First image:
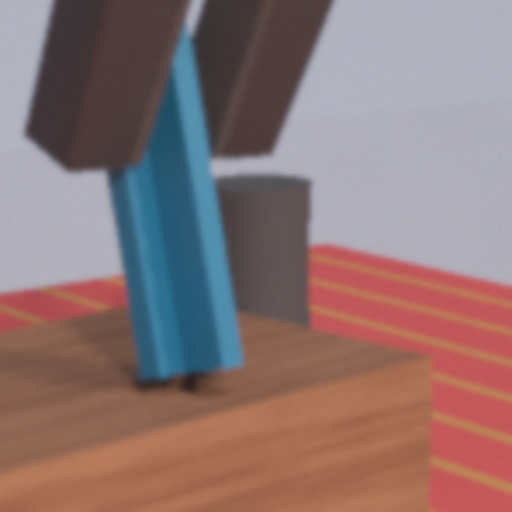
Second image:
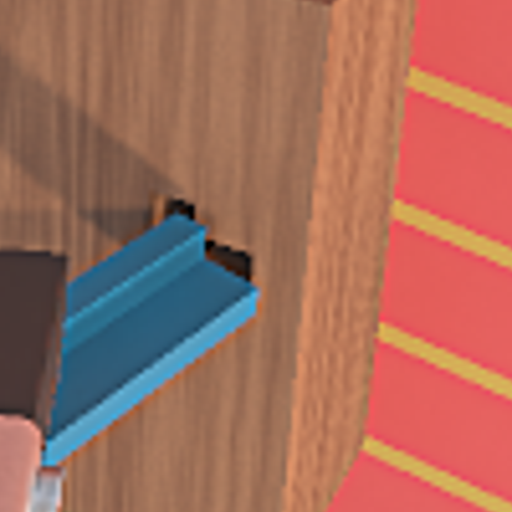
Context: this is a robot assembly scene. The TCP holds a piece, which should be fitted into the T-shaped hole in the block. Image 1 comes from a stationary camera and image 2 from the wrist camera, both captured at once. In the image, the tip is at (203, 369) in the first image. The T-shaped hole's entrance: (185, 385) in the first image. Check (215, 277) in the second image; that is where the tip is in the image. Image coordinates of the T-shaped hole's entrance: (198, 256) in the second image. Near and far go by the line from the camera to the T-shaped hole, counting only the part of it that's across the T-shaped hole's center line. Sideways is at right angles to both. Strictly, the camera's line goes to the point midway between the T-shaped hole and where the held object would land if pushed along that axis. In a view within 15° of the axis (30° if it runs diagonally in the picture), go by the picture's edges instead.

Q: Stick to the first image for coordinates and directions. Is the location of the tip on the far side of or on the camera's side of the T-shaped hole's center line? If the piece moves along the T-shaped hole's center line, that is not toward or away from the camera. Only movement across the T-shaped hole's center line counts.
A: Camera's side

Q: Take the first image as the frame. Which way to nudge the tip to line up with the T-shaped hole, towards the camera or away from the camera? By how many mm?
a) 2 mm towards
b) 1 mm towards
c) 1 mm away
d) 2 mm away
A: d

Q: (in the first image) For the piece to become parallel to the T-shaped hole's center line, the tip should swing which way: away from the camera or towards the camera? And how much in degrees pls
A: Away, 10°

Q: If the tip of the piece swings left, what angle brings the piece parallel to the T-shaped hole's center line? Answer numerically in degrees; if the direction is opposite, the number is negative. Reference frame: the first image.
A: +9

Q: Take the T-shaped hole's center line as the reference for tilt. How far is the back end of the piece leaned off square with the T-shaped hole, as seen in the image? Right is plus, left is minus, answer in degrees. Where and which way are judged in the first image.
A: -9°

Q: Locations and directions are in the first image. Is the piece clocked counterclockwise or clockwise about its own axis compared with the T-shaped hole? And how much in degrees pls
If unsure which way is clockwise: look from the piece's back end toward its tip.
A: Clockwise, 1°
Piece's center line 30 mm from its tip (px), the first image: (163, 128)
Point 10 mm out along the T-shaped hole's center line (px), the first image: (184, 307)
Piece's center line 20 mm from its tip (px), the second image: (85, 369)
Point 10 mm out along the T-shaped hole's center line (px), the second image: (156, 306)
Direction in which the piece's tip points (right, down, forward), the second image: [0.60, -0.29, 0.74]
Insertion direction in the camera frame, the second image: [0.40, -0.36, 0.84]
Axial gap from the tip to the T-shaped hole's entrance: 3 mm
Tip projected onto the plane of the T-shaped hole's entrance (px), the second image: (225, 264)
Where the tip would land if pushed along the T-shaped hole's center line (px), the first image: (203, 390)

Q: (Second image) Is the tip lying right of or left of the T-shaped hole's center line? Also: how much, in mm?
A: Right, 3 mm

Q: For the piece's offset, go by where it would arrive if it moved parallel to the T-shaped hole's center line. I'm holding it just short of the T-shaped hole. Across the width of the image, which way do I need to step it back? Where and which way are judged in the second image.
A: To the left.
